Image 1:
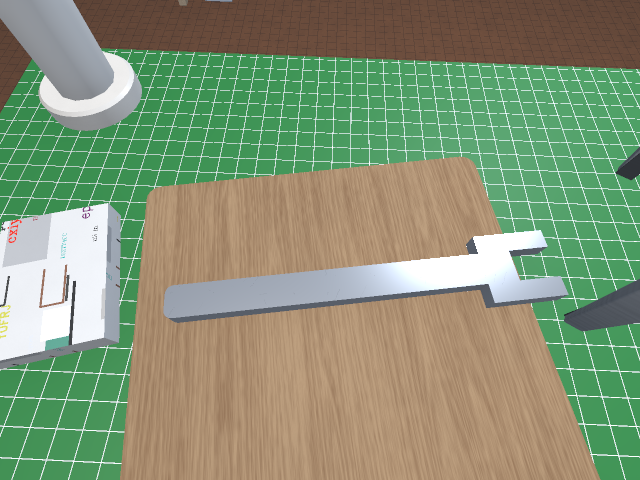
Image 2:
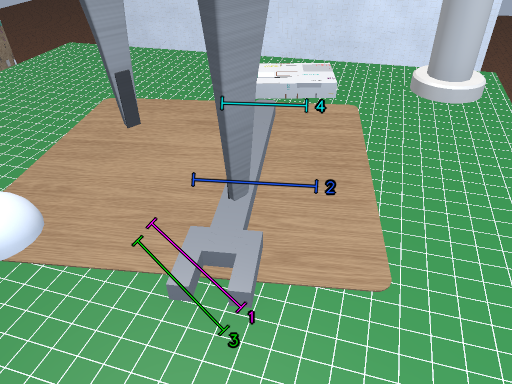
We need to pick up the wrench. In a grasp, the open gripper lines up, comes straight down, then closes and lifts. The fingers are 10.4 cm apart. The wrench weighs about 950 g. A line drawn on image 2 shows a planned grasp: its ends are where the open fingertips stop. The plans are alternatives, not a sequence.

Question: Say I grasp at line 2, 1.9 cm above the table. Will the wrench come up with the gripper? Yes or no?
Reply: No

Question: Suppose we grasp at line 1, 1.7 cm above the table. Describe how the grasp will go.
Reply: The fingers miss it, and close on air.
